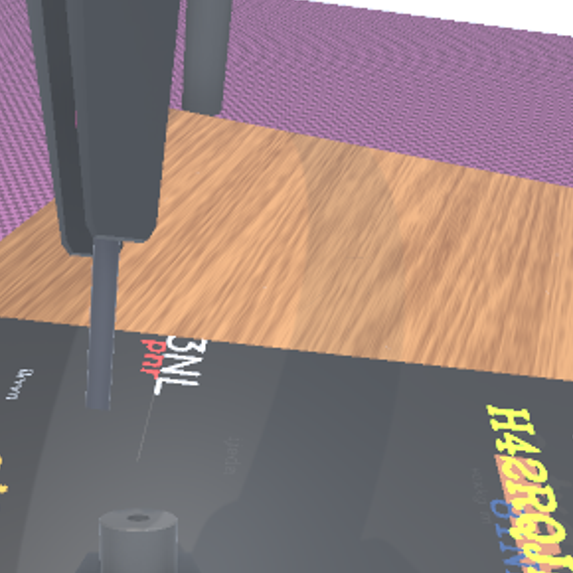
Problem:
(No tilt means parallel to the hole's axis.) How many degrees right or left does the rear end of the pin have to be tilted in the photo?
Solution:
6° left.
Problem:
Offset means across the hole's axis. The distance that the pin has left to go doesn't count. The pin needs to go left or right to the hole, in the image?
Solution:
Right
